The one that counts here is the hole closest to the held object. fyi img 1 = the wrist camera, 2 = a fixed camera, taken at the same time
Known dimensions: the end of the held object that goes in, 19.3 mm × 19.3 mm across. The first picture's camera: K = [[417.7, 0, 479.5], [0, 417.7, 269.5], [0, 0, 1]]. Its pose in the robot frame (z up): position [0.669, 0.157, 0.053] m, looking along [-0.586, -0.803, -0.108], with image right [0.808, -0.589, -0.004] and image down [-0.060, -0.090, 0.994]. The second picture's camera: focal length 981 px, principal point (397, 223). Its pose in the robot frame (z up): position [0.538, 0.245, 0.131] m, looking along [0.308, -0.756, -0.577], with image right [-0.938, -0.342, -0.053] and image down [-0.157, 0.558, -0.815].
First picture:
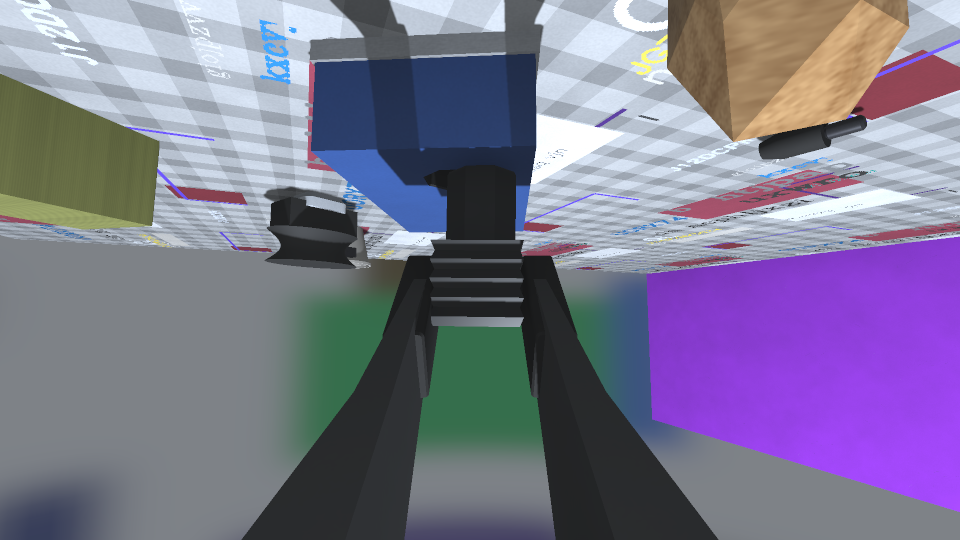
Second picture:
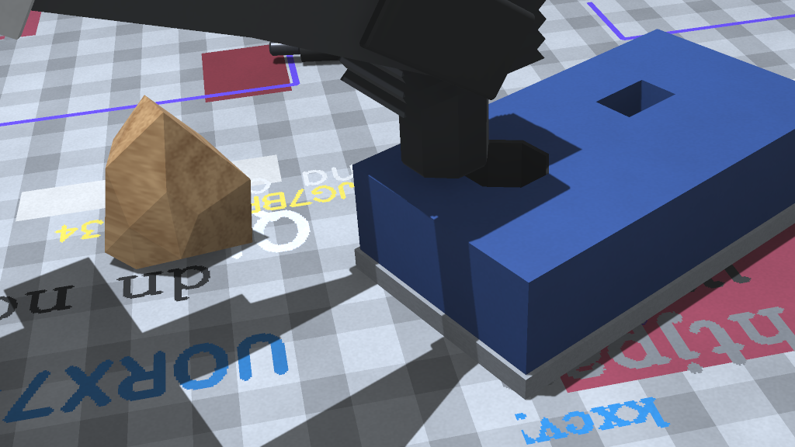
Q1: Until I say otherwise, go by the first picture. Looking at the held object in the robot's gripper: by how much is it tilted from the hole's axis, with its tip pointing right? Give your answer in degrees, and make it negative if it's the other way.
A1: +1
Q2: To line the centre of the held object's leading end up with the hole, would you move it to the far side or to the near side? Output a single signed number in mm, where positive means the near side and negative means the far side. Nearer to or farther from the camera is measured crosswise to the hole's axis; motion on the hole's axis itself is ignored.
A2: -11.1
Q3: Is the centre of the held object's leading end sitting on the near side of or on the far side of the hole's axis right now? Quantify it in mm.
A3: near side, 11.1 mm
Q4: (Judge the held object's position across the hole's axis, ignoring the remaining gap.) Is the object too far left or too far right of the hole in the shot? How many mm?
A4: Right, 7.4 mm
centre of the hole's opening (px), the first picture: (458, 180)
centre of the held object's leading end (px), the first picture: (482, 176)
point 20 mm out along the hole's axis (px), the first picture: (457, 242)
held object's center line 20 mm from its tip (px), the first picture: (481, 244)
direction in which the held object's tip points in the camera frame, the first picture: [0.01, -0.99, 0.11]
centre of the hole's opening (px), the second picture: (503, 162)
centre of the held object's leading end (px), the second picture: (445, 156)
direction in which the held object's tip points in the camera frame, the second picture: [0.05, 0.81, 0.58]
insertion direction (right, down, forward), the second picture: [0.05, 0.81, 0.58]
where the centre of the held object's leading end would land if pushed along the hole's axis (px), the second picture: (445, 164)
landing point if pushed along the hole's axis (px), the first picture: (482, 169)
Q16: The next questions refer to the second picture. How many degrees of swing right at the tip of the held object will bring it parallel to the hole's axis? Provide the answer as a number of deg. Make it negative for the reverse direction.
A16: 0
